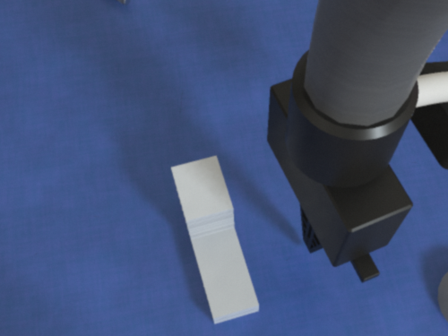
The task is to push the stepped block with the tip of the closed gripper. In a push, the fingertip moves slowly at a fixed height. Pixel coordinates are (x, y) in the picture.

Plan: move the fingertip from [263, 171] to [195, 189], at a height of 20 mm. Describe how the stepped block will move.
It slides, and turns counterclockwise by about 20° (seen from above).

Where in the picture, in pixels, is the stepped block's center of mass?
[210, 225]
